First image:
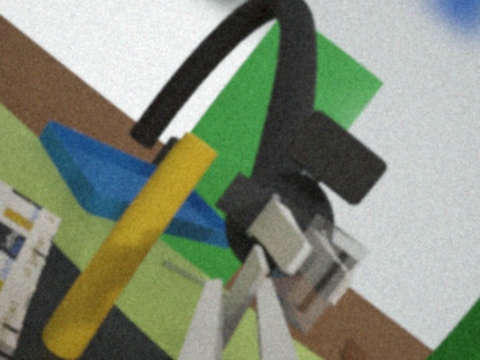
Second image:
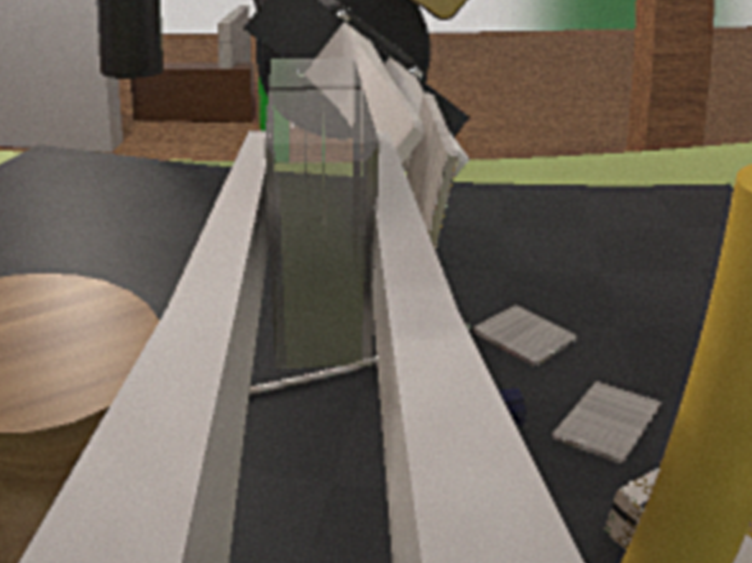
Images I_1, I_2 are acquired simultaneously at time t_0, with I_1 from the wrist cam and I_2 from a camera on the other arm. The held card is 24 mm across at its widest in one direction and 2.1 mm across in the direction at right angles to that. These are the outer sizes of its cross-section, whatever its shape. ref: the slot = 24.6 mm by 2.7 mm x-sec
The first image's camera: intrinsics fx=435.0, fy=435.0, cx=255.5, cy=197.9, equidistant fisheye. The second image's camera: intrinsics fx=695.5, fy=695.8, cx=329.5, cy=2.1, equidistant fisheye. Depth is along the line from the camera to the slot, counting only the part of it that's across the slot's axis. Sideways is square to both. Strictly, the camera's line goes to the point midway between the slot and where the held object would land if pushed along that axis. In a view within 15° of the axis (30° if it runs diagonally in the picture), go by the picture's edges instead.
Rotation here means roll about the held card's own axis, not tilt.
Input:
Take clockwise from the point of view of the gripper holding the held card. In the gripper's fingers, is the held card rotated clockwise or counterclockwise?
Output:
Clockwise
